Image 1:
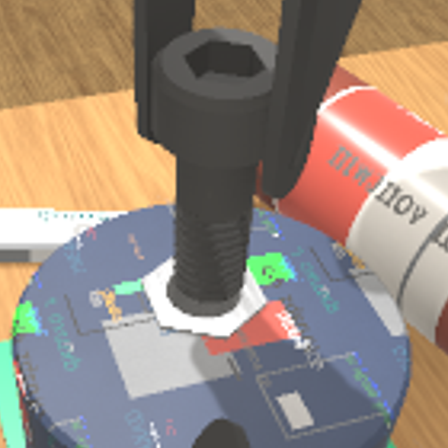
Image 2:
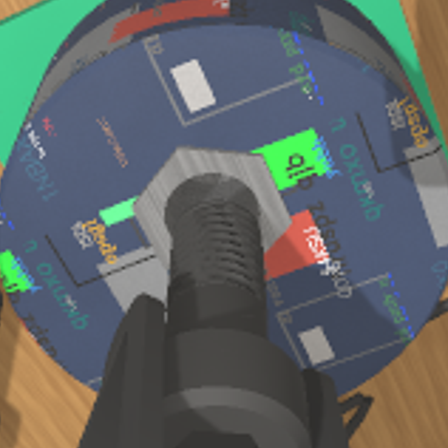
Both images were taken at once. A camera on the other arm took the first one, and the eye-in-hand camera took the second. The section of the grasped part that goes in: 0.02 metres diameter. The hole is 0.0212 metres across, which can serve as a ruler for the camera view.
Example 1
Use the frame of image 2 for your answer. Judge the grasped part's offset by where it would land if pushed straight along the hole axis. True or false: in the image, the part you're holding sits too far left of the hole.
False
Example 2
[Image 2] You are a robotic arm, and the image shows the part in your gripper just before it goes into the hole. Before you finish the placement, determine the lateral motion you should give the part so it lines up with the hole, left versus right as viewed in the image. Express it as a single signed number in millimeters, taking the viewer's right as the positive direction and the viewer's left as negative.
-1 mm
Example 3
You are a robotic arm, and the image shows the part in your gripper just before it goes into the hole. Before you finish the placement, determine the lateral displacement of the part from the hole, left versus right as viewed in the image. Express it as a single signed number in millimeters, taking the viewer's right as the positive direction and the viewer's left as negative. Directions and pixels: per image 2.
+1 mm
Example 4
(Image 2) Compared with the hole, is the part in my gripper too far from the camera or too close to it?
It's too far from the camera.
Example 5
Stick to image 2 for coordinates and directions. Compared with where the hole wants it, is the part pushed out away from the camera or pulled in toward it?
Pushed out
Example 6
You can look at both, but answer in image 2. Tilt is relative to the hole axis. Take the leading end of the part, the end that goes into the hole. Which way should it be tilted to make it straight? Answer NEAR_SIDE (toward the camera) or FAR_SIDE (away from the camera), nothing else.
FAR_SIDE
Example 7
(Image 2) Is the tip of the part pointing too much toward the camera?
Yes
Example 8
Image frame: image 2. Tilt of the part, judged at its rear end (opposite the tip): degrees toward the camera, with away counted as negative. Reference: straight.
-2°
